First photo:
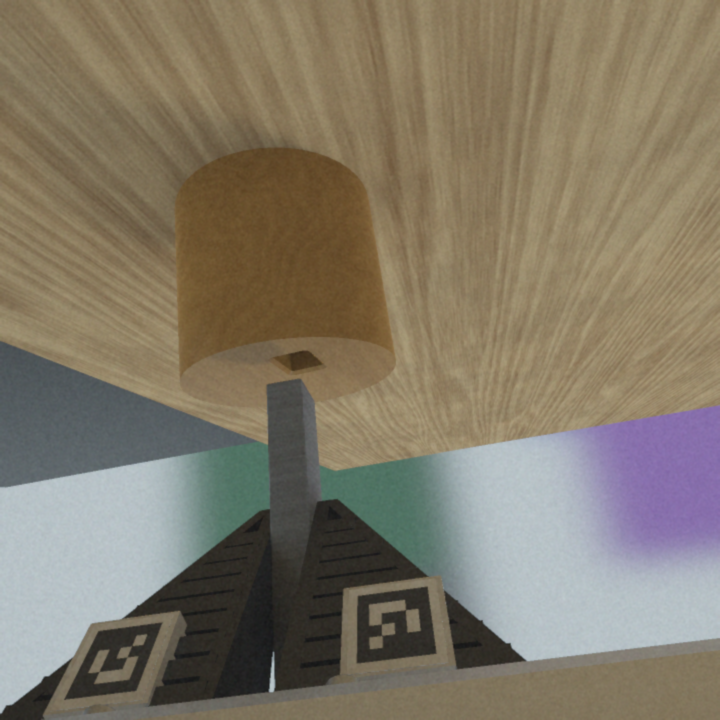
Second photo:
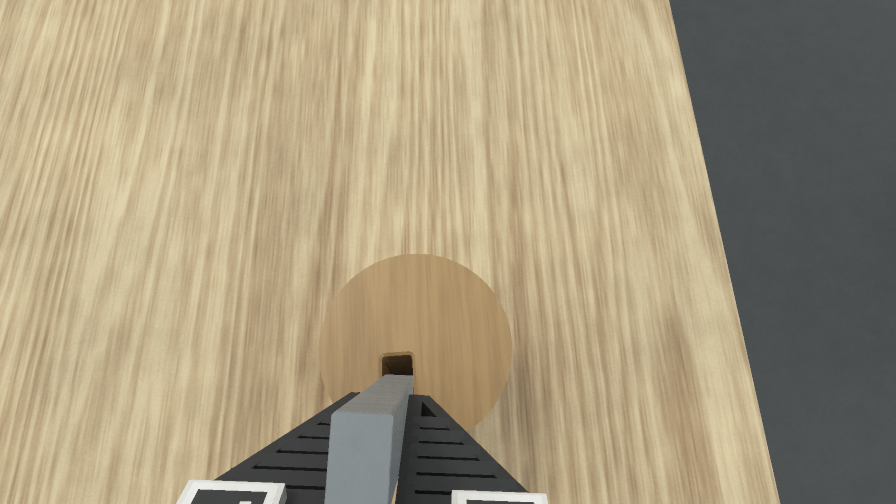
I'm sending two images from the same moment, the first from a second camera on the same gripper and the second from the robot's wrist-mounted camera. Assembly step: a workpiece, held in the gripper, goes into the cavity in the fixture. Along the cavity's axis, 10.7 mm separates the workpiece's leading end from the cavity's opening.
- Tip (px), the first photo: [291, 393]
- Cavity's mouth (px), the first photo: [298, 363]
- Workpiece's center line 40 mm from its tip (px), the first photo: [299, 545]
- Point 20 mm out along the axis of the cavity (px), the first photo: [305, 430]
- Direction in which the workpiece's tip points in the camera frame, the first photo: [-0.11, -0.87, 0.48]
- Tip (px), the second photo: [397, 400]
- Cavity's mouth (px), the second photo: [397, 380]
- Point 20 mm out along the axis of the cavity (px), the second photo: [393, 373]
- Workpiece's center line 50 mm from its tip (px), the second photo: [382, 427]
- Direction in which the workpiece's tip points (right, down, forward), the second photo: [-0.03, 0.17, 0.99]
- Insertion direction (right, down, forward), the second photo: [-0.03, 0.34, 0.94]
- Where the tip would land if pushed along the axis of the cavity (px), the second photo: [399, 402]
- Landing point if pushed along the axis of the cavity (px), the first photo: [287, 356]
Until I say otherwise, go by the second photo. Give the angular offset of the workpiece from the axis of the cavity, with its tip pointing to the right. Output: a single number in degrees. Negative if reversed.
0
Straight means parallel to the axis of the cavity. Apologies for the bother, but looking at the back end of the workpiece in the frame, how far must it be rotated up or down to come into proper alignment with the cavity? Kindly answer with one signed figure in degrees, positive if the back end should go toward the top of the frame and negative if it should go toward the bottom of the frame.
+10°
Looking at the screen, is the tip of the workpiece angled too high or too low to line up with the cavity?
Too high
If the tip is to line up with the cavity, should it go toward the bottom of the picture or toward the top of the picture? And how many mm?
Up, 7.4 mm
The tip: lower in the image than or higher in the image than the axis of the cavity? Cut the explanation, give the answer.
Lower
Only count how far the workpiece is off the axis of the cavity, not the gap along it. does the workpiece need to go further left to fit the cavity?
yes
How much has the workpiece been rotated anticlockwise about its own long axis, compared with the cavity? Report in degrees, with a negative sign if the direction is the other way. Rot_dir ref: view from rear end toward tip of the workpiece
-7
